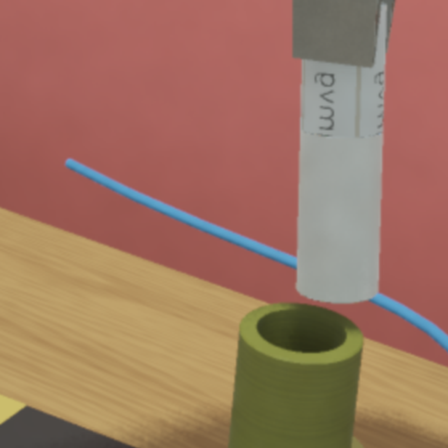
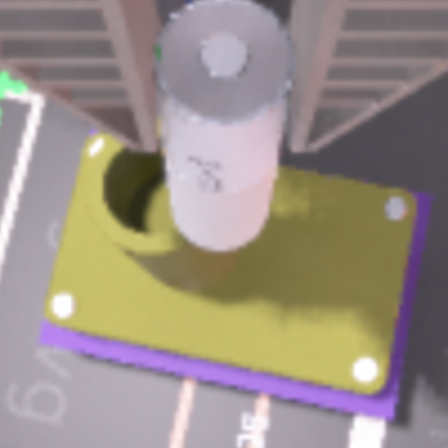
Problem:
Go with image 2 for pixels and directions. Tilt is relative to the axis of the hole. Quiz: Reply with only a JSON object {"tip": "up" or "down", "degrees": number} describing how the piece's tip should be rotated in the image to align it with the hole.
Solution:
{"tip": "up", "degrees": 5}

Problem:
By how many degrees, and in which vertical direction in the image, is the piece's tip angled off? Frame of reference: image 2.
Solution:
5° down

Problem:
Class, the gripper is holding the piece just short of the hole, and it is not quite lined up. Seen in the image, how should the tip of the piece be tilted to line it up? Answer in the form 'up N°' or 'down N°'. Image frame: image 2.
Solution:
up 5°

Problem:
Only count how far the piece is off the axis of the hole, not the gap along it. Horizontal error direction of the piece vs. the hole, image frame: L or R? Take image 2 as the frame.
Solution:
R

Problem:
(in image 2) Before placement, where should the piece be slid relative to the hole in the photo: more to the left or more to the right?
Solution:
It should be slid more to the left.

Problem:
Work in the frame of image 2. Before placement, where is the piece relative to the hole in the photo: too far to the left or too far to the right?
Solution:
It's too far to the right.

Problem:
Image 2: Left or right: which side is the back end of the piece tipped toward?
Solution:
Right

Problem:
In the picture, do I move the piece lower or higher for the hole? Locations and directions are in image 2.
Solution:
Move it higher in the picture.
